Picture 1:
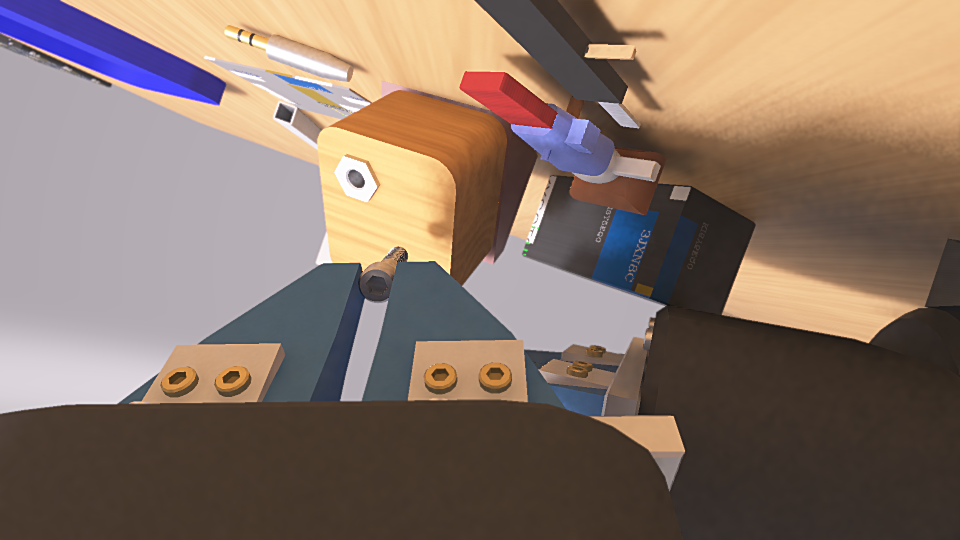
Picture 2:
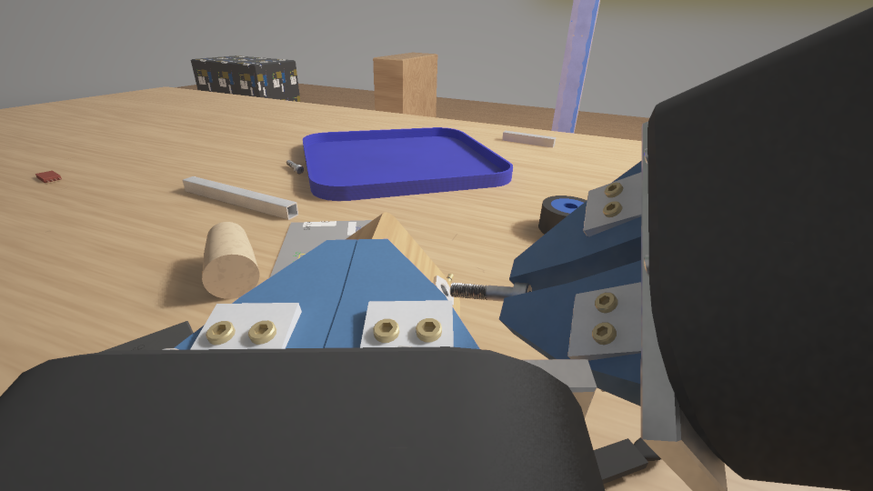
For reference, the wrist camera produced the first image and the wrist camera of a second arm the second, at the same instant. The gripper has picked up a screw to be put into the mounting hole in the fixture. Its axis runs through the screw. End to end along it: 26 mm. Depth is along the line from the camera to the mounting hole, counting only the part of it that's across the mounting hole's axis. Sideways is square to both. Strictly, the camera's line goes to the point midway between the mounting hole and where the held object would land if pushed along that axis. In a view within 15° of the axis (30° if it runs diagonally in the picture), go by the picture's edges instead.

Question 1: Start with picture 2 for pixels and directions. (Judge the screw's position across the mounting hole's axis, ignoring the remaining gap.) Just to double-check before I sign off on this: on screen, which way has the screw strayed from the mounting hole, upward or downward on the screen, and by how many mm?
Downward, 1.2 mm
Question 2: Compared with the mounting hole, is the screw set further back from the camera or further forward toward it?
Further forward
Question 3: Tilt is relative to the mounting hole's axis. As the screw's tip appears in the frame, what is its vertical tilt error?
Tip tilted up
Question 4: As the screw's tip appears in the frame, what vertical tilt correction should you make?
Tip tilted down
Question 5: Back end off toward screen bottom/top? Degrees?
Toward screen bottom, 31°
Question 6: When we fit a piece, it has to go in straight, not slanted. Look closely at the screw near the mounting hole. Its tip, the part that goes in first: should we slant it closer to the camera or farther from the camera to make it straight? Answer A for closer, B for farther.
A
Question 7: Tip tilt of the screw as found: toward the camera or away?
As found, the tip is tilted 6° away from the camera.
